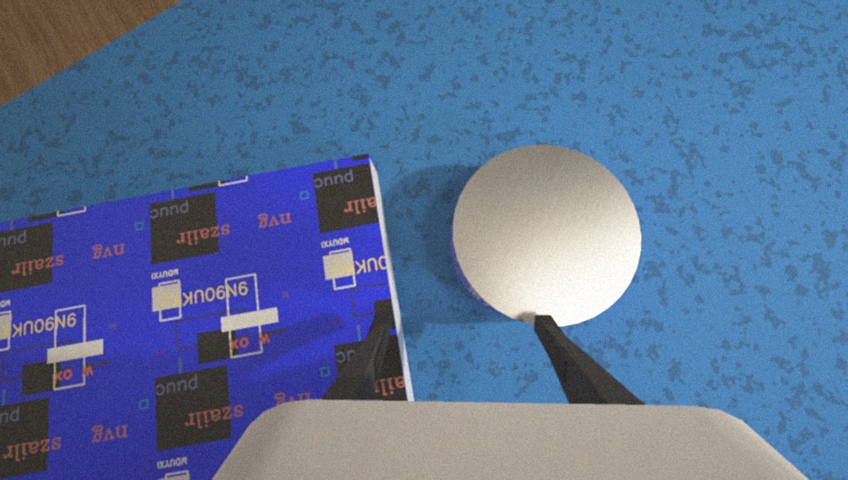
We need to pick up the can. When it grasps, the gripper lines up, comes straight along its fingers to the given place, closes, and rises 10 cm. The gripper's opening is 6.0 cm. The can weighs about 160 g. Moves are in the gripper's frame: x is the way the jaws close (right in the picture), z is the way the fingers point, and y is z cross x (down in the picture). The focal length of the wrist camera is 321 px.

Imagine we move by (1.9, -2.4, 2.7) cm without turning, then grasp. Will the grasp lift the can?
No
